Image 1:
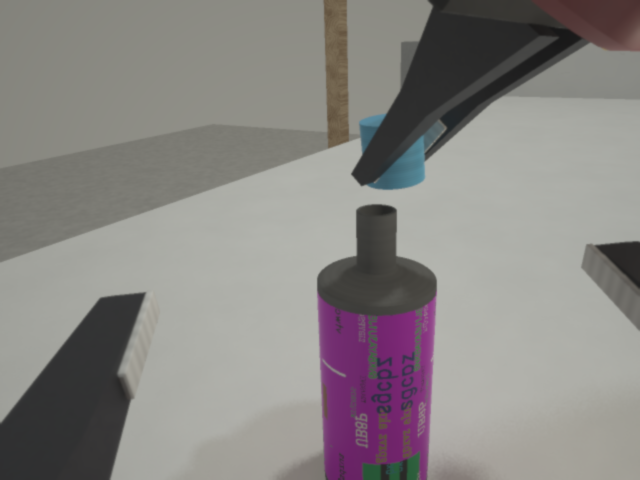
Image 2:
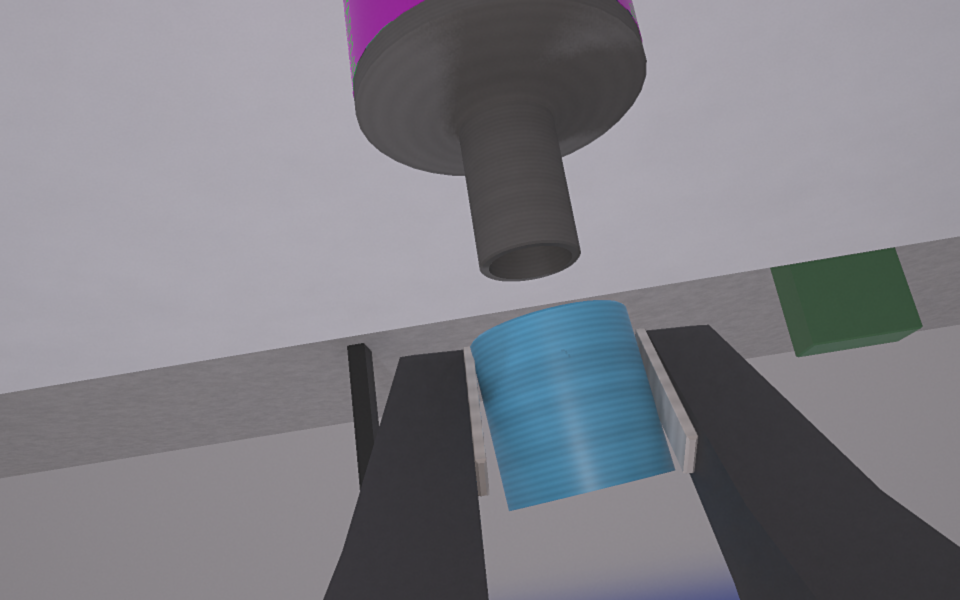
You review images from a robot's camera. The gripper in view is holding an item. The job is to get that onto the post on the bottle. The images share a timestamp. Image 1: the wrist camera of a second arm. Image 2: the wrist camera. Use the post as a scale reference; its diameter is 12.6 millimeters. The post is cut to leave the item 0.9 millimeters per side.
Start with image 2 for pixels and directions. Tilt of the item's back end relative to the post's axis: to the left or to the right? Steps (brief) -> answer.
Leading end at (547, 327)
10 mm back along its center line: (571, 415)
If it were straight, that would be at (563, 416)
The difference has a component of 7.7 px to the right
At about 9.43 px/mm, that's 7.7 / 9.43 = 0.8 mm
Its back end leans asin(0.8 / 10) = 5° that way, so its leading end points to the left
Answer: right

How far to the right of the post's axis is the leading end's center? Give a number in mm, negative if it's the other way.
0.6

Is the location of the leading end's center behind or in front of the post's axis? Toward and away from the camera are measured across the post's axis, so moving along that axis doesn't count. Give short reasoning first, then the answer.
Image 2: leading end at (547, 327), post at (530, 263)
Image 1: leading end at (394, 180), post at (376, 209)
Let g be the gap along the axis, d the offset away from image 2's camera, and s the offset to the right in image 2
s ≈ 0.6 mm
In image 2 it looks 7.3 mm out along the axis: 0.93 g + 0.36 d = 7.3
In image 1 it looks 5.3 mm across the axis (right is positive): -0.91 d - 0.41 s = 5.3
Solving: g = 10.2 mm, d = -6.1 mm
Answer: in front

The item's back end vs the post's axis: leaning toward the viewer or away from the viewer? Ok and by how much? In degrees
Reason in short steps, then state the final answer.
If it were straight, the item would be seen about 74° from end-on
It's seen about 78° from end-on
Its back end leans 78 - 74 = 4° away from the viewer, so its leading end points toward the viewer
Answer: away, 4 deg
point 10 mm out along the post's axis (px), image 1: (376, 178)
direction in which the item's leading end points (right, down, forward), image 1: [0.13, 0.91, 0.40]
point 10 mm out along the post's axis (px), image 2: (544, 341)
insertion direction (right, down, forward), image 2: [-0.14, -0.94, 0.32]
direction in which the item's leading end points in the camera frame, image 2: [-0.23, -0.93, 0.27]
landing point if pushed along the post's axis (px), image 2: (532, 243)
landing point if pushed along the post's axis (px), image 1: (394, 212)

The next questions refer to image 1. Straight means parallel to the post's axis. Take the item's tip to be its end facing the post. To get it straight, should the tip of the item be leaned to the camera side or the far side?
Lean it 3° to the camera side.

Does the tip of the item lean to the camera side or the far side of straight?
It leans to the far side, by 3°.
